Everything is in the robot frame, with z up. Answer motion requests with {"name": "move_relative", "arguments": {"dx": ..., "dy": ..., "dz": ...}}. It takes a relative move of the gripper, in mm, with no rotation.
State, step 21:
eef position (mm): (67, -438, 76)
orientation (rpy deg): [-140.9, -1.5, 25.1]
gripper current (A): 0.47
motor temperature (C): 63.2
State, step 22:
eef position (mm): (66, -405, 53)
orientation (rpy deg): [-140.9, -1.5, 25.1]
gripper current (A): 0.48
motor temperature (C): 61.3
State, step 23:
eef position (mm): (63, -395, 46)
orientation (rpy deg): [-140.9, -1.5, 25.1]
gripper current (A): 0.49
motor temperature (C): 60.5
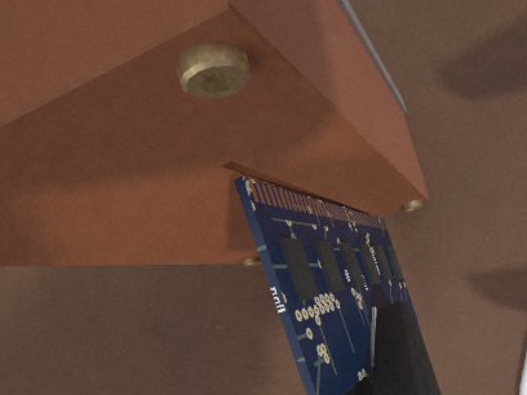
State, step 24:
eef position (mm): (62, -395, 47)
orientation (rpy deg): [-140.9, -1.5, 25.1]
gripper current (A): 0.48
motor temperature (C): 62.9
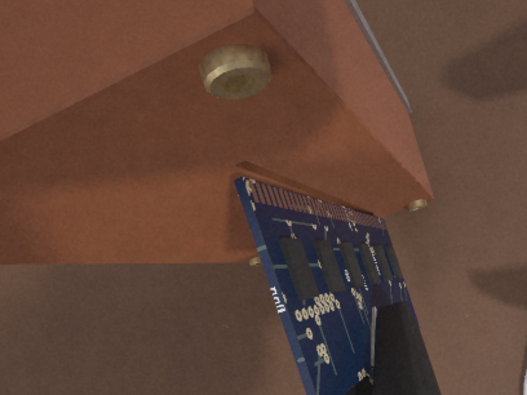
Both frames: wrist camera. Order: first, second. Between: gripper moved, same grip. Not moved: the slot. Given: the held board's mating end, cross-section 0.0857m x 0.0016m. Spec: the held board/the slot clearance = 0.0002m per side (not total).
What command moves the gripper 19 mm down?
{"name": "move_relative", "arguments": {"dx": 0, "dy": 0, "dz": -19}}
